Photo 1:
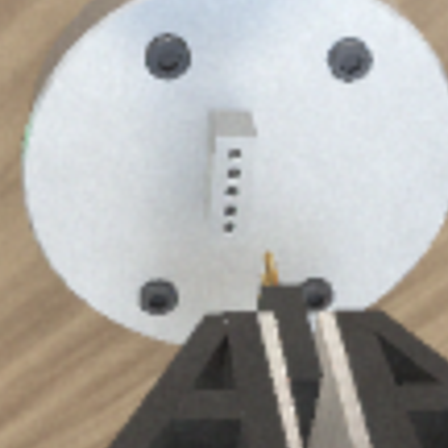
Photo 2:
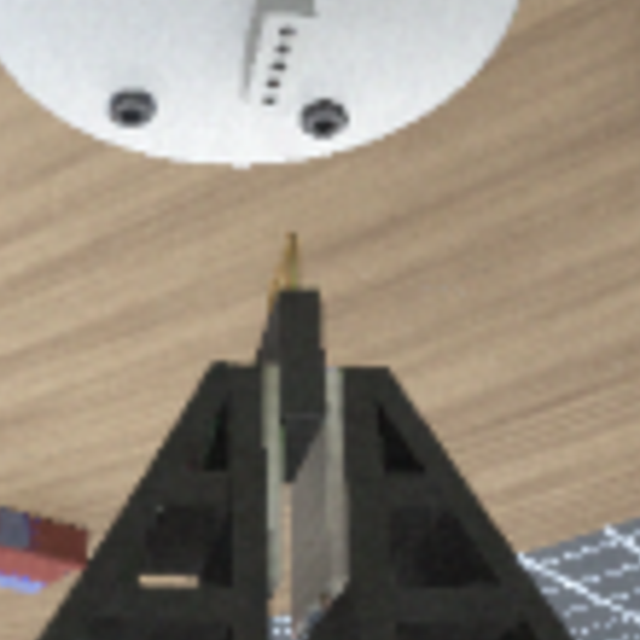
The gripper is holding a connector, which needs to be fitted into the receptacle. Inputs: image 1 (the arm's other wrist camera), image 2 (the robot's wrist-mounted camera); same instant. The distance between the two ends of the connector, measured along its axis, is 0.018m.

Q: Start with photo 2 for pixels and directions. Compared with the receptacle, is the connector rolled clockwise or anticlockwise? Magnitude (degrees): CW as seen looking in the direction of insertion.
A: 0°

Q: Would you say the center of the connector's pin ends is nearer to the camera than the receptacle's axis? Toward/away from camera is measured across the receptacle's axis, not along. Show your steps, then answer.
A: Photo 2: tip at (281, 266), receptacle at (278, 67)
Photo 1: tip at (262, 297), receptacle at (232, 192)
Let g be the gap along the axis, d the offset away from photo 2's camera, and s the offset to the right in photo 2
s ≈ -0.8 mm
In photo 2 it looks 17.6 mm out along the axis: 0.76 g + 0.65 d = 17.6
In photo 1 it looks 10.4 mm out along the axis: 0.56 g - 0.83 d - 0.03 s = 10.4
Solving: g = 21.5 mm, d = 2.0 mm
Answer: no

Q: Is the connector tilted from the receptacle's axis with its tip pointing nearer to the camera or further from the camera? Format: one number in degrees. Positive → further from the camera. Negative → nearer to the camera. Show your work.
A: If it were straight, the connector would be seen about 58° from end-on
It's seen about 58° from end-on
Its tail end leans 58 - 58 = 0°
Answer: 0

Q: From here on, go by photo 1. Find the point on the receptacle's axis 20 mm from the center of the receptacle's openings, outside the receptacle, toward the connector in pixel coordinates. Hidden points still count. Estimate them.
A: (254, 303)

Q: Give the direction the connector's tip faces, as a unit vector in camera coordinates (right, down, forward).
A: [0.00, -0.53, 0.85]

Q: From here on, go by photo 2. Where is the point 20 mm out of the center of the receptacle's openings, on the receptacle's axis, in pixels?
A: (289, 239)

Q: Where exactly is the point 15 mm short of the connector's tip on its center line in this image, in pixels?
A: (287, 418)

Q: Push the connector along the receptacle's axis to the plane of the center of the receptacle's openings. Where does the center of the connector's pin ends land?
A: (271, 80)

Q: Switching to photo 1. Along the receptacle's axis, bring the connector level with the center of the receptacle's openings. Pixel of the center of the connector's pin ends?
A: (237, 178)
